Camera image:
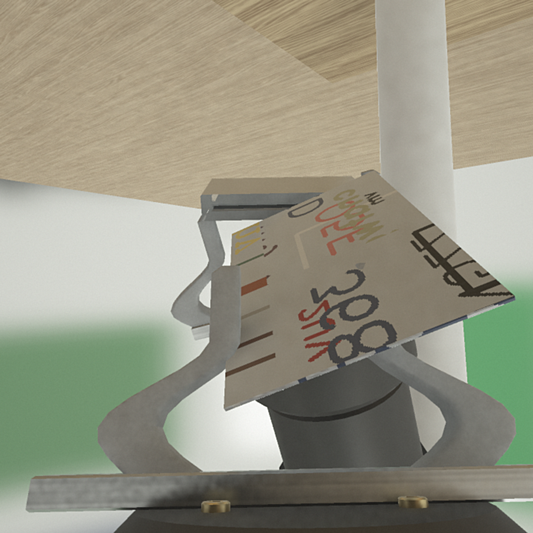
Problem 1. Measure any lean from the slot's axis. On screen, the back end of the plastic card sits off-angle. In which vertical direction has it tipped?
Down
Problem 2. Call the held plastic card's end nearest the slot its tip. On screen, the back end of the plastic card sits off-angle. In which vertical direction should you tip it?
Up
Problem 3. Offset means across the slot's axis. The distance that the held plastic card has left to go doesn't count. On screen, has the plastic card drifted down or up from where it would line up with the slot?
Up
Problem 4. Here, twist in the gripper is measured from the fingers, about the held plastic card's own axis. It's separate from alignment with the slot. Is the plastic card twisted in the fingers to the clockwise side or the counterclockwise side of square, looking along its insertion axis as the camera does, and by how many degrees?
the counterclockwise side, 23 degrees
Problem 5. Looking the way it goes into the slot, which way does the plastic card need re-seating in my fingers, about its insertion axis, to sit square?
Clockwise
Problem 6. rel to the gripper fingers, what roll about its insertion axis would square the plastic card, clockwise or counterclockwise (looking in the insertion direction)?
clockwise
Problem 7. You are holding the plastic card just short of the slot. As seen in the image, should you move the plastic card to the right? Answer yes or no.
No
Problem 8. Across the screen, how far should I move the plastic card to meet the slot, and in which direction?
4.8 mm to the left
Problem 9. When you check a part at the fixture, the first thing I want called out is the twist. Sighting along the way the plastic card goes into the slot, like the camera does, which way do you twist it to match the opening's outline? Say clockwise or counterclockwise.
clockwise
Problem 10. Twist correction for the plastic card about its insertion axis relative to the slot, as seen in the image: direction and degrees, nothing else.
clockwise 24°
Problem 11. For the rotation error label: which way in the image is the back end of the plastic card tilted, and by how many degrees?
Right, 2°
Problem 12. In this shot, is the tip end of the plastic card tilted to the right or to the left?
It's tilted to the left.
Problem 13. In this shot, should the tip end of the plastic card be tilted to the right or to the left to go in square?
It should be tilted to the right.
